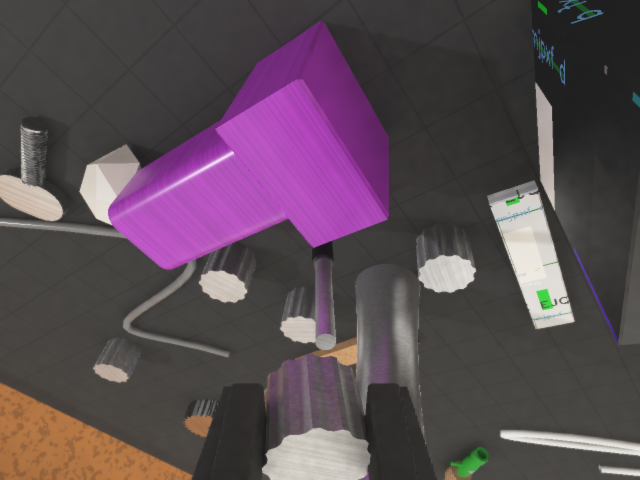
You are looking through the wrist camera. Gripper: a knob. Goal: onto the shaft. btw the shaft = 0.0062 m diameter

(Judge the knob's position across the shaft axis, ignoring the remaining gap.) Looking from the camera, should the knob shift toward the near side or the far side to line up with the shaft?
Near side
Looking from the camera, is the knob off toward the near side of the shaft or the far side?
Far side
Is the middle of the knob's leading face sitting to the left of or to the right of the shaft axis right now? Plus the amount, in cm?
left, 0.4 cm
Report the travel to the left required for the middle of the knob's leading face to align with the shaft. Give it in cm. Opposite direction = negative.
-0.4
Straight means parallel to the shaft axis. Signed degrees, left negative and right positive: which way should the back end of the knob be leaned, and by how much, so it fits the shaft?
-4.8°
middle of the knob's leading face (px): [311, 388]
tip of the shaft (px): [325, 342]
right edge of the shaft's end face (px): [336, 341]
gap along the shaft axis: 1.4 cm
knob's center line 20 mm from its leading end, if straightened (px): [310, 455]
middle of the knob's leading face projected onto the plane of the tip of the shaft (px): [311, 352]
